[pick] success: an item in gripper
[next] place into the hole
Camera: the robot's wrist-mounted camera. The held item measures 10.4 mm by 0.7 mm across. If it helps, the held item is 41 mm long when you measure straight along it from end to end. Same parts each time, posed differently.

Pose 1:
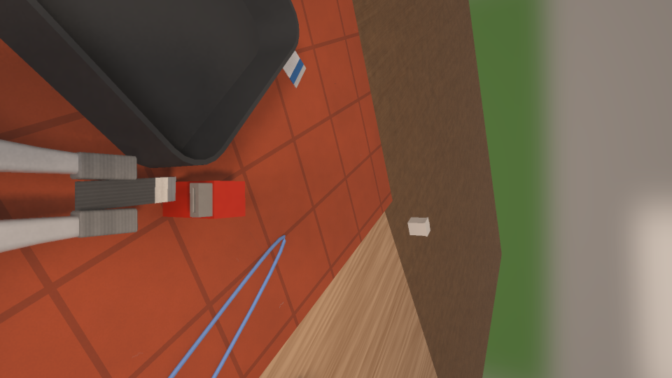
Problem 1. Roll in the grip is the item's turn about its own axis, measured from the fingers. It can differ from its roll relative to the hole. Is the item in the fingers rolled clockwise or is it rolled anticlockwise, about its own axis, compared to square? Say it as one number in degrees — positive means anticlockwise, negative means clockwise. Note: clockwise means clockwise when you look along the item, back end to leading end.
-8
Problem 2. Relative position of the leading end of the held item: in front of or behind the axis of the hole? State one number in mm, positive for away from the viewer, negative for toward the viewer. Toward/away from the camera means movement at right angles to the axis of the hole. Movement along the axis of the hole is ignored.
-1
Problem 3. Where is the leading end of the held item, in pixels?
(175, 188)

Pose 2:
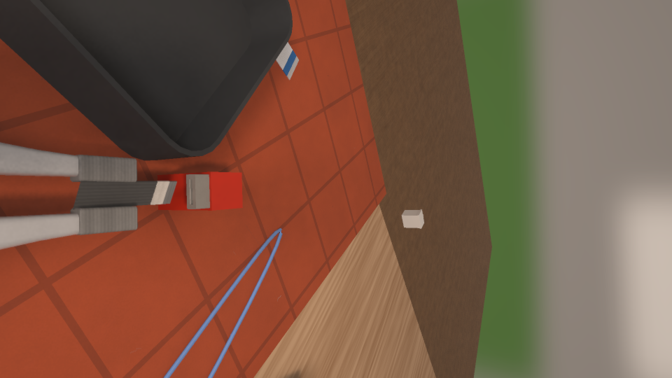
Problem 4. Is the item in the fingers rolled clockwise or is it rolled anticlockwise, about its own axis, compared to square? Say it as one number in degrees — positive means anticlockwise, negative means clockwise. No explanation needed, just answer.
-26
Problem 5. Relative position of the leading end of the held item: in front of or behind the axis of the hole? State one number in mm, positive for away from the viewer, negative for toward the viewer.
2
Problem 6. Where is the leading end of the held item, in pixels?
(172, 192)

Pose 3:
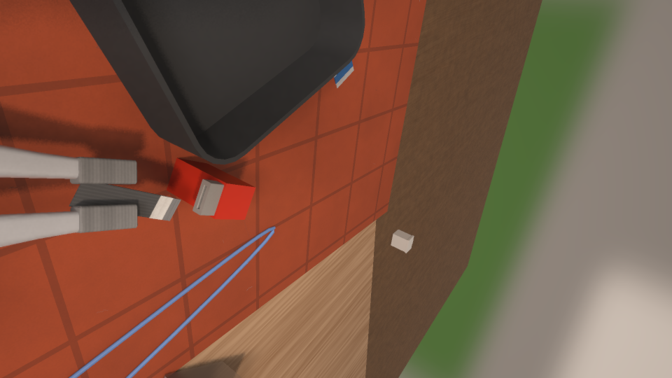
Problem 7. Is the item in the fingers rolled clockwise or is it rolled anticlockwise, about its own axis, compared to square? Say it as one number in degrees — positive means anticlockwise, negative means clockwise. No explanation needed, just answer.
-29
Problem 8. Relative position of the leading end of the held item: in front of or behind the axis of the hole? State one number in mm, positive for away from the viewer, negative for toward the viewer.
3
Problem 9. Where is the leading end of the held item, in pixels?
(175, 210)

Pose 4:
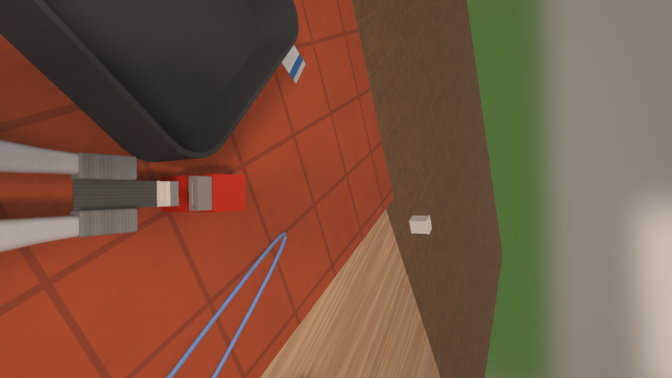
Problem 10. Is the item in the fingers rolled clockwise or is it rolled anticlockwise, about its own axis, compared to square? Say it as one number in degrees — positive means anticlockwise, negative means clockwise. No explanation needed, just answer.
0
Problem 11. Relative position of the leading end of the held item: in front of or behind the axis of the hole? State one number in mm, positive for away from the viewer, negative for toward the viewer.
0
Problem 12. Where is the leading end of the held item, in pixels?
(178, 193)
